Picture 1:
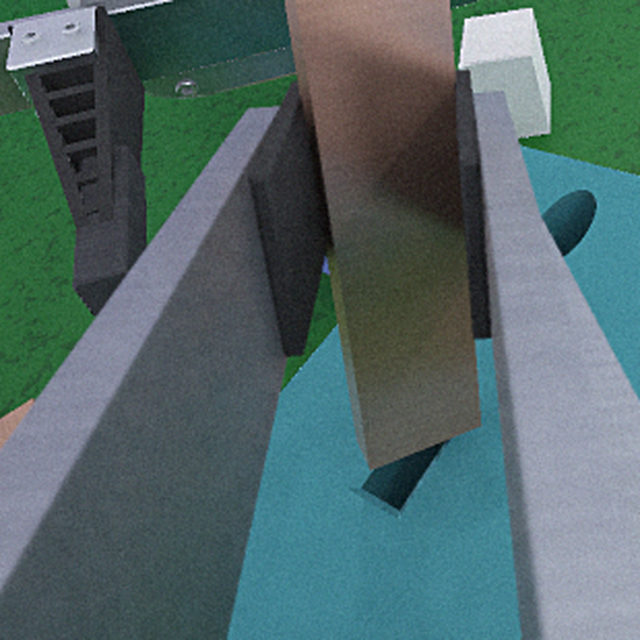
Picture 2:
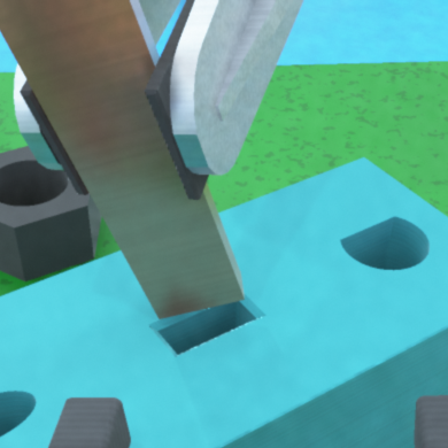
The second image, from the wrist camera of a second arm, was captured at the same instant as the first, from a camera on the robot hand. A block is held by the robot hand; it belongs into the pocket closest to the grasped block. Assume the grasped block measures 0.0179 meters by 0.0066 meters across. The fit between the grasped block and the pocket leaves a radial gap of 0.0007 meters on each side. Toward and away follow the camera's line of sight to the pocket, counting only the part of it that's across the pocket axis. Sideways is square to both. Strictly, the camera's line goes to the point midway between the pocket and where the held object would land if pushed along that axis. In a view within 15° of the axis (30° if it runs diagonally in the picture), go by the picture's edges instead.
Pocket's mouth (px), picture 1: (414, 441)
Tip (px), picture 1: (419, 433)
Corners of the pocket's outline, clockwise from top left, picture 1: (429, 382), (468, 400), (396, 506), (357, 483)
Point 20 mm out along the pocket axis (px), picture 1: (373, 370)
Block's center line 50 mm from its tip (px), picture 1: (384, 137)
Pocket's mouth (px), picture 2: (207, 320)
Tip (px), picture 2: (200, 297)
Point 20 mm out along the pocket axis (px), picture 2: (208, 243)
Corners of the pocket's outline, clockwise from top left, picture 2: (157, 326), (235, 292), (257, 313), (177, 350)
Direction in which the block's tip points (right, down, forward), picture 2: [0.24, 0.55, 0.80]
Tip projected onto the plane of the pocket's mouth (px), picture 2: (200, 312)
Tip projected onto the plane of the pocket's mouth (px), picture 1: (427, 447)
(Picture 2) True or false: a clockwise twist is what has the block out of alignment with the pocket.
True
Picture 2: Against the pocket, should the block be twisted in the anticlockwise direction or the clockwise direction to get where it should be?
anticlockwise
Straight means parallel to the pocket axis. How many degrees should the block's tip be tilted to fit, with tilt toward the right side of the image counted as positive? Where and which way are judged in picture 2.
-15°
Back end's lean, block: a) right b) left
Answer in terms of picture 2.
b
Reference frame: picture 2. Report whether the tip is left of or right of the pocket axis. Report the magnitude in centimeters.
Left, 0.1 cm
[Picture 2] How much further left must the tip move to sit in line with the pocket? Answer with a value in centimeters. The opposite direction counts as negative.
-0.1
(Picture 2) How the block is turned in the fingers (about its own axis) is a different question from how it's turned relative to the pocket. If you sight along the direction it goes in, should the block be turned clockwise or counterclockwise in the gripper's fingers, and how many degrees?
Clockwise, 22 degrees
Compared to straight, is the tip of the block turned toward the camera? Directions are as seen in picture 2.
No
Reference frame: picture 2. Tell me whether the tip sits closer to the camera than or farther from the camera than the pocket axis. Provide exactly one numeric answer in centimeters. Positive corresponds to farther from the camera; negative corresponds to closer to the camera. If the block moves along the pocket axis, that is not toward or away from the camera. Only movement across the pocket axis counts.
+0.2
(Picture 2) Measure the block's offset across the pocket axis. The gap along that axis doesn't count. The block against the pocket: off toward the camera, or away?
away
